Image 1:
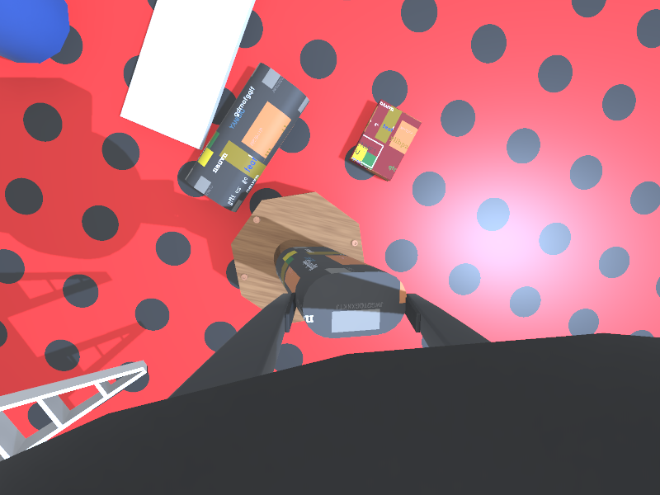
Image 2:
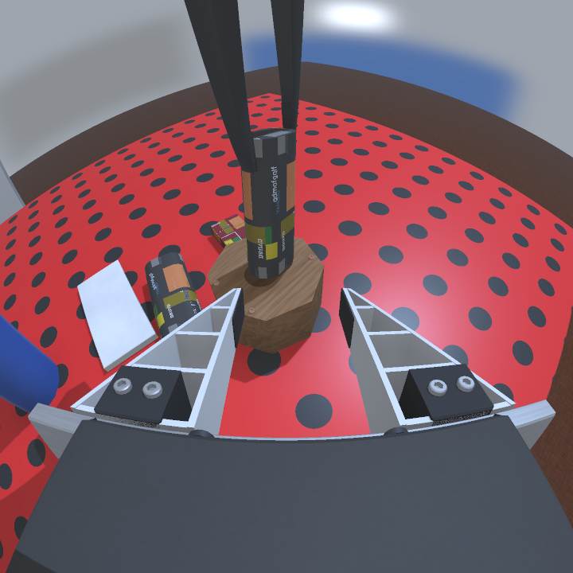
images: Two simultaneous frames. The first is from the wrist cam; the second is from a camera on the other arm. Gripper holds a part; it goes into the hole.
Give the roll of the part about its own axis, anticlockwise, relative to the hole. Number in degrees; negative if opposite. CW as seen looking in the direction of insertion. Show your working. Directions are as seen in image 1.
Across its tip, its midline runs from (308, 285) to (308, 246)
Matched to the hole, that would run from (304, 285) to (312, 247)
So it's rolled about 12° anticlockwise
Answer: +12
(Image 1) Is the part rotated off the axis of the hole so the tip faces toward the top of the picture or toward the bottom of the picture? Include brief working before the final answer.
Tip at (308, 266)
50 mm back along its center line: (327, 281)
If it were straight, that would be at (307, 287)
The difference has a component of 4.9 px toward the top of the picture
At about 1.94 px/mm, that's 4.9 / 1.94 = 2.5 mm
Its back end leans asin(2.5 / 50) = 3° that way, so its tip points toward the bottom of the picture
Answer: down
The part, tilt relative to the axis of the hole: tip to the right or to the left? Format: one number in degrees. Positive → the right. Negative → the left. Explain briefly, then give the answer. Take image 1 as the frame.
Tip at (308, 266)
50 mm back along its center line: (327, 281)
If it were straight, that would be at (307, 287)
The difference has a component of 20.3 px to the right
At about 1.99 px/mm, that's 20.3 / 1.99 = 10.2 mm
Its back end leans asin(10.2 / 50) = 12° that way, so its tip points to the left
Answer: -12
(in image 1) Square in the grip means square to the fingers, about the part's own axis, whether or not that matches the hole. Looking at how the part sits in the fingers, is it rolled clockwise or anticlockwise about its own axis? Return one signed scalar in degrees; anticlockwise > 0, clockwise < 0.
-1
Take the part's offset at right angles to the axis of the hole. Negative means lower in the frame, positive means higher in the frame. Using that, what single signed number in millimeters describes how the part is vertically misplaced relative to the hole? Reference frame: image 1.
-2.0 mm
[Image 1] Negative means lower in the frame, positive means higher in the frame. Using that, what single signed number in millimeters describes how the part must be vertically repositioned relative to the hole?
+2.0 mm
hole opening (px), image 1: (305, 261)
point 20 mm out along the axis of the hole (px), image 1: (305, 268)
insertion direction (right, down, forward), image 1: [-0.05, -0.16, 0.99]
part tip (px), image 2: (271, 262)
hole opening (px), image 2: (268, 267)
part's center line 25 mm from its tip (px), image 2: (270, 233)
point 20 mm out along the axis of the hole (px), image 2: (266, 248)
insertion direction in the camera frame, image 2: [0.05, 0.62, 0.78]
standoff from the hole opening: 4.5 mm
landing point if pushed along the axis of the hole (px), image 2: (272, 266)
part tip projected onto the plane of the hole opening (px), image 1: (308, 264)
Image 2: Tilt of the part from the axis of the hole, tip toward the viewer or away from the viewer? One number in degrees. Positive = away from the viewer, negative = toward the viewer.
-11
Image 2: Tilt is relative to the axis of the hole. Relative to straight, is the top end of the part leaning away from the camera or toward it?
It leans 11 degrees away from the camera.
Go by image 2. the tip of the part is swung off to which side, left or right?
left
